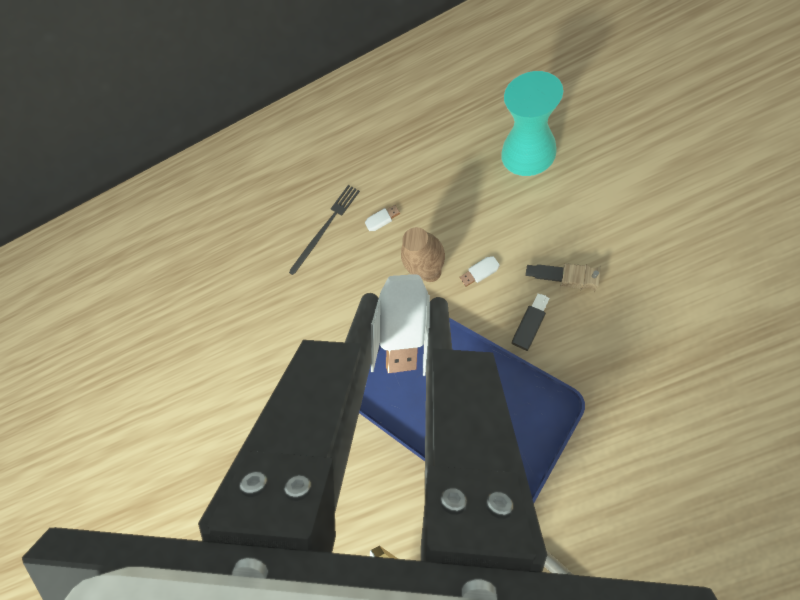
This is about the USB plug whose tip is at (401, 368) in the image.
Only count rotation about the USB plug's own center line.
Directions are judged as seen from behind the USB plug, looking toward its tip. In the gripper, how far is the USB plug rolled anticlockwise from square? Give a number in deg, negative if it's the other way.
18

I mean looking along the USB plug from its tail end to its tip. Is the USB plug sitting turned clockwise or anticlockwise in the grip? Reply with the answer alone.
anticlockwise
